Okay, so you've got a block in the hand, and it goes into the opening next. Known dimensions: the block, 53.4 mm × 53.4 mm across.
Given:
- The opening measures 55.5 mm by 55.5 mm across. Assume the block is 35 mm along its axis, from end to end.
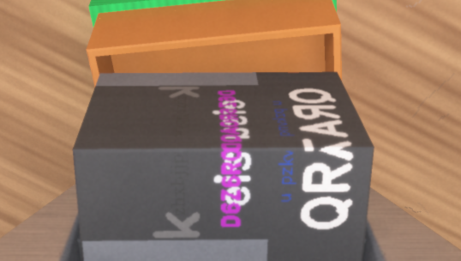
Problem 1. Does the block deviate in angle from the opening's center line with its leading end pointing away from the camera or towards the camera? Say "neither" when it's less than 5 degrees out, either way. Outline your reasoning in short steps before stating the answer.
If it were straight, the block would be seen about 39° from end-on
It's seen about 31° from end-on
Its rear end leans 39 - 31 = 8° towards the camera, so its leading end points away from the camera
So: Away

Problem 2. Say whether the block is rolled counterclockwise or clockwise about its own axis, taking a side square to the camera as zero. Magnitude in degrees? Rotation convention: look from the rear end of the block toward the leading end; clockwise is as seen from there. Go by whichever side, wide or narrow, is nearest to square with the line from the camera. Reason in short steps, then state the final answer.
Across its leading end, its midline runs from [107, 175] to [329, 173]
Square to the camera, that would run from [107, 179] to [329, 169]
So it's rolled about 3° clockwise
So: Clockwise, 3 degrees

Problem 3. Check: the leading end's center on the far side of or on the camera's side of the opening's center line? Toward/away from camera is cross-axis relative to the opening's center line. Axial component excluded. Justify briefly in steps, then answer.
Leading end at [218, 174], opening at [225, 141]
Gap along the axis ≈ 10.1 mm
Pushed straight in, it lands at [217, 148]
Its miss has a component of 7.3 px away from the camera
Scale that way ≈ 3.2 px/mm
Offset = 7.3 / 3.2 = 2.3 mm
So: Far side

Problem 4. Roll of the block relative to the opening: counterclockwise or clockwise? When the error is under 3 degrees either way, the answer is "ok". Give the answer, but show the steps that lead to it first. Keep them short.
Across its leading end, its midline runs from [107, 175] to [329, 173]
Matched to the opening, that would run from [108, 185] to [329, 162]
So it's rolled about 6° clockwise
So: Clockwise

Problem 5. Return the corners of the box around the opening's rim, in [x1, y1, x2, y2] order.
[95, 32, 337, 231]

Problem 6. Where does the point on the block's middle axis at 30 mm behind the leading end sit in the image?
[222, 254]

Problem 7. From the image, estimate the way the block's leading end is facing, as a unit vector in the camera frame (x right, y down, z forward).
[-0.01, -0.37, 0.93]
